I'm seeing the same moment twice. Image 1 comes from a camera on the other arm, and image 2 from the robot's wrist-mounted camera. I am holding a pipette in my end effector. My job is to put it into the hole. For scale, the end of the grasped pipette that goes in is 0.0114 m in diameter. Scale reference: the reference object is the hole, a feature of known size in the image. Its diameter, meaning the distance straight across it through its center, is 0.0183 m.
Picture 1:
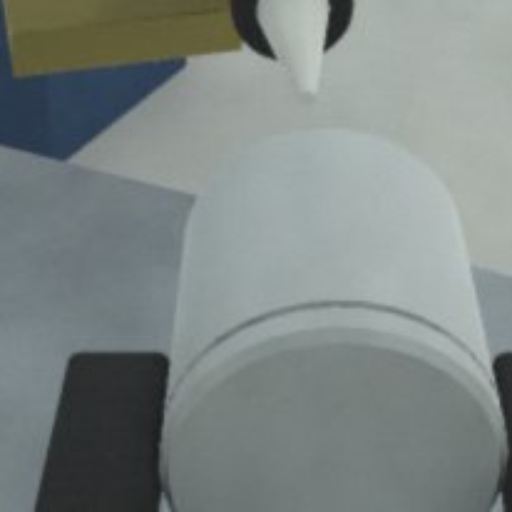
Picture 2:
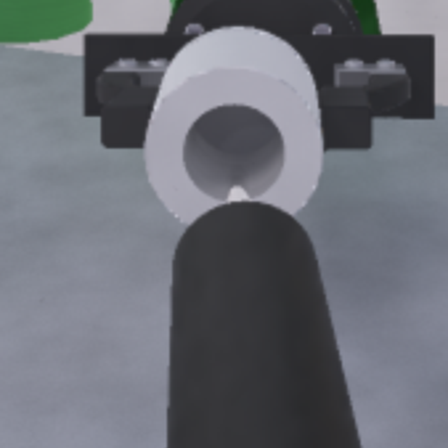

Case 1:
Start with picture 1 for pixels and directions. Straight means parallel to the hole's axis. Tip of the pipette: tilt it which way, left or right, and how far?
3.5° to the left

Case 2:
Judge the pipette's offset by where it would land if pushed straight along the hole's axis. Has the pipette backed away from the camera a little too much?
No

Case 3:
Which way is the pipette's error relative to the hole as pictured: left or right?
Left
